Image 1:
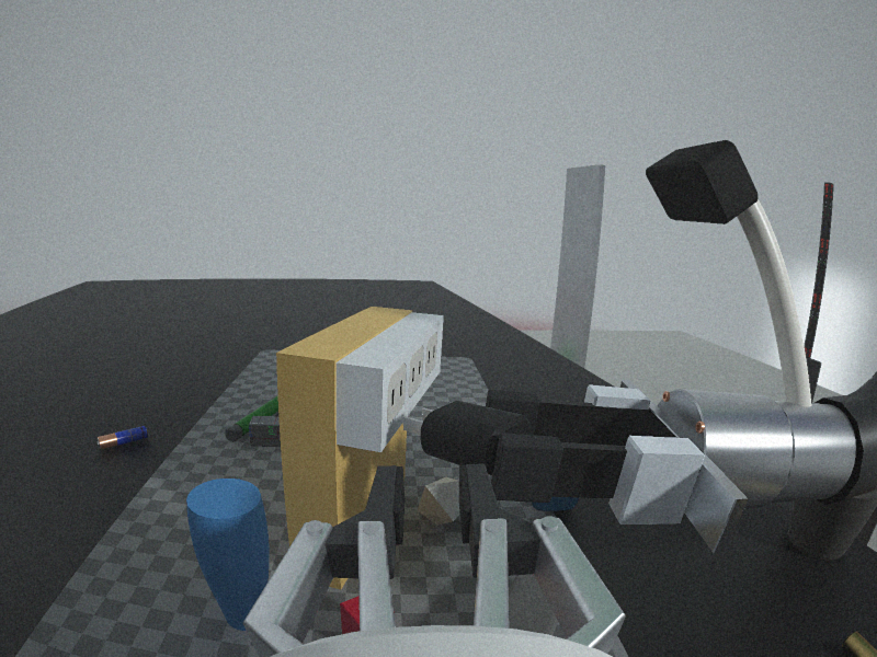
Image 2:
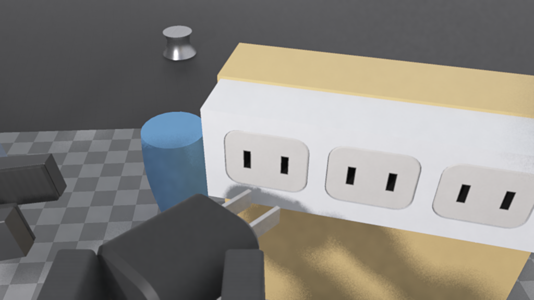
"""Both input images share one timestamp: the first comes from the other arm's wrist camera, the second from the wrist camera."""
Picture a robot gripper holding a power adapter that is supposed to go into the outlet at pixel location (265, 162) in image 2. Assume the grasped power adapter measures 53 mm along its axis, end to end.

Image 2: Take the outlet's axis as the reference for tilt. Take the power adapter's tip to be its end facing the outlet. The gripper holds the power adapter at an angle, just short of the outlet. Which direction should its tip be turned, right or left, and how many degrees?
Left, 29 degrees
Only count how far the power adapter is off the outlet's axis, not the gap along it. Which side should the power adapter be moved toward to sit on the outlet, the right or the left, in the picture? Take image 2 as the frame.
left
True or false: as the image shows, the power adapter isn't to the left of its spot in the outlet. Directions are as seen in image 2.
True
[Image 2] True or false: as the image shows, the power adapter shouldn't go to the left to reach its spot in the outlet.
False
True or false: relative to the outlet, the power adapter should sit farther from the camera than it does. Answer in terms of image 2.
False
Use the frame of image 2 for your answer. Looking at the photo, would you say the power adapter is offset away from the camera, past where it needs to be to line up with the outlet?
Yes
